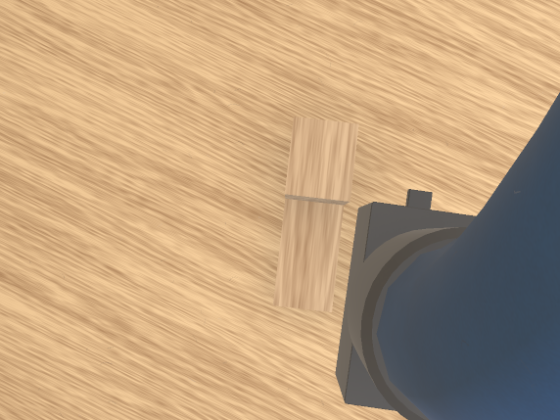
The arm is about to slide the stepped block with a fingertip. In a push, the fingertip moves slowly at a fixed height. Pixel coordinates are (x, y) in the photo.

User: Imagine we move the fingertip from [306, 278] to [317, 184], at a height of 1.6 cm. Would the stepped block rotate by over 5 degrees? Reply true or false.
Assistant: false

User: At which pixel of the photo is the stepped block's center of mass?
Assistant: [316, 187]

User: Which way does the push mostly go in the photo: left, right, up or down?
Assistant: up
